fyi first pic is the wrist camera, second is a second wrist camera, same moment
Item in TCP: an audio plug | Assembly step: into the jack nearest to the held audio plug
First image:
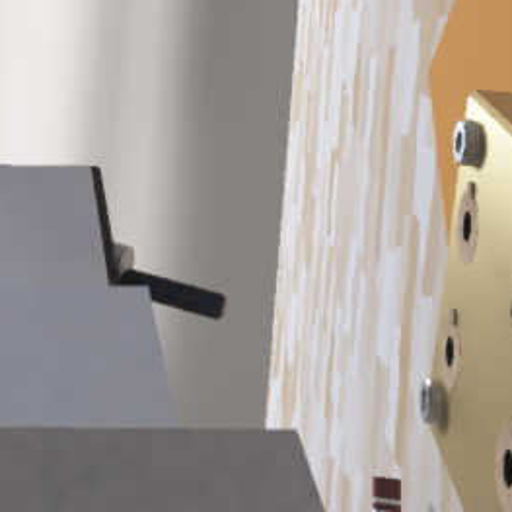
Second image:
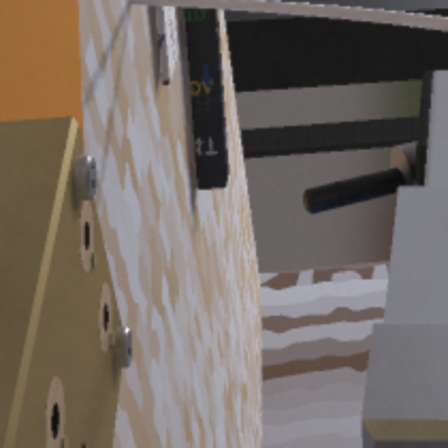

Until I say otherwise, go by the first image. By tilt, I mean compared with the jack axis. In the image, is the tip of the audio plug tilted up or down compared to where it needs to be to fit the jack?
down

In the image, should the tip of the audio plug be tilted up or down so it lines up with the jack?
up

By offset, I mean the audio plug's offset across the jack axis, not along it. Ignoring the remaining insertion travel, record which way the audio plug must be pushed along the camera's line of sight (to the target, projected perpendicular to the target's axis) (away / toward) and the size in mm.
Toward, 2.6 mm

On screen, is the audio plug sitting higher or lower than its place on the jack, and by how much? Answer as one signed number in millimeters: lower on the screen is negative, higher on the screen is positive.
+2.3 mm

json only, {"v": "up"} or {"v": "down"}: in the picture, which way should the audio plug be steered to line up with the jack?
{"v": "down"}

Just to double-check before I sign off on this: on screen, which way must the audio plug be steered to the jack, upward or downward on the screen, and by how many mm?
Downward, 2.3 mm

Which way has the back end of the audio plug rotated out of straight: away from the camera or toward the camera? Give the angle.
Away from the camera, 12°
